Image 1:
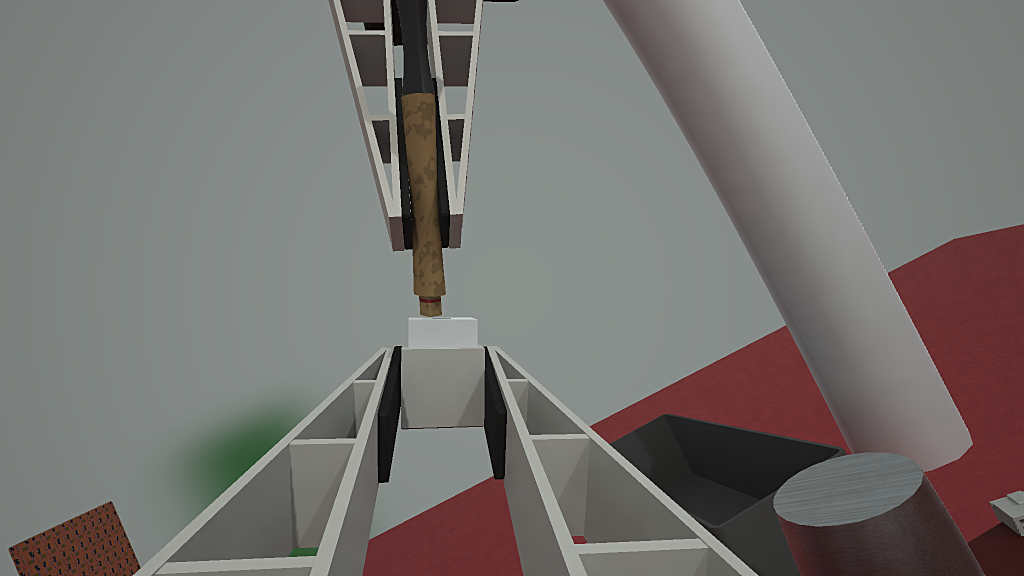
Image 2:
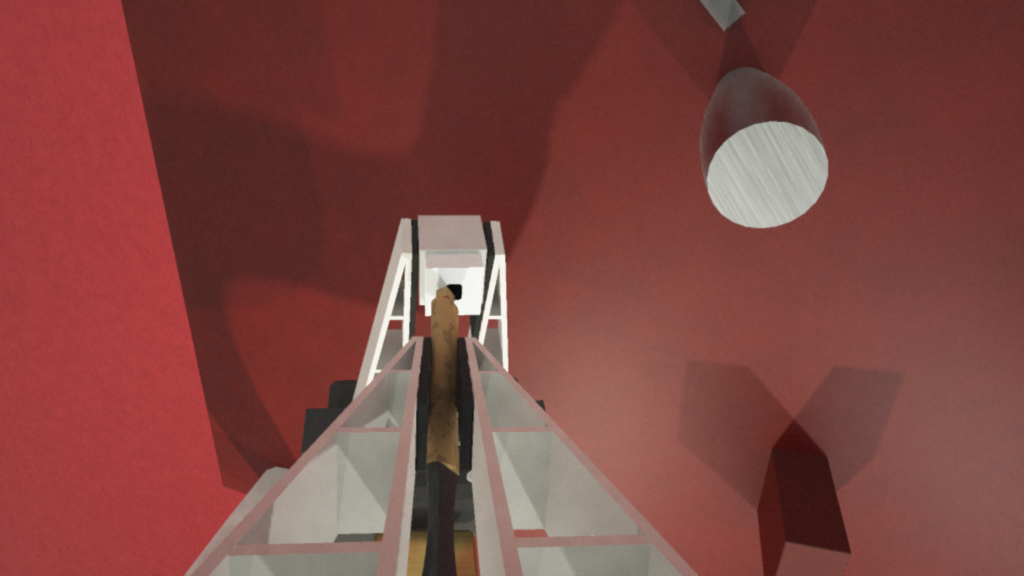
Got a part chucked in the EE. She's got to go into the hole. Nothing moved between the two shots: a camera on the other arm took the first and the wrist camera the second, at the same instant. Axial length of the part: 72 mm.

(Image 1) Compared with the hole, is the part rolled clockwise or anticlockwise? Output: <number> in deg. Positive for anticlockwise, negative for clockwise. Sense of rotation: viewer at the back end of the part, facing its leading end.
30

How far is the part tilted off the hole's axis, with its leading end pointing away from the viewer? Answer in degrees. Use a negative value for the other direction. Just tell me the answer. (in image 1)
10

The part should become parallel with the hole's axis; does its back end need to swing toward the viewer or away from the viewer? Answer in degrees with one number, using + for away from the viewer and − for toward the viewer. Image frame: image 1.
10

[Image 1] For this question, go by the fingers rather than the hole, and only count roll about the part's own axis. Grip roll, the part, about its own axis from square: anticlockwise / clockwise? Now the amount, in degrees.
Anticlockwise, 30°

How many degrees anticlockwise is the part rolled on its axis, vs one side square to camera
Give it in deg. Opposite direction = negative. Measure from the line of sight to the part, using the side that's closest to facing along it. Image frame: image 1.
31
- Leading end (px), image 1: (431, 314)
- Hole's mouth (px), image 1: (441, 318)
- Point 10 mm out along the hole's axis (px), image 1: (441, 276)
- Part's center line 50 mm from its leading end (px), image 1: (418, 96)
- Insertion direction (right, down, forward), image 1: [0.00, 1.00, -0.02]
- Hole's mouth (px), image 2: (454, 292)
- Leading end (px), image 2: (445, 293)
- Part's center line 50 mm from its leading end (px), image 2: (442, 470)
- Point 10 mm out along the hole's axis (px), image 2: (456, 316)
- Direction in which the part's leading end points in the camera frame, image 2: [-0.06, -0.76, 0.65]
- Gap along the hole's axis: 0.8 mm
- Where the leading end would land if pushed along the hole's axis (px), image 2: (445, 291)
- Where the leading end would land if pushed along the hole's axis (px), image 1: (431, 318)
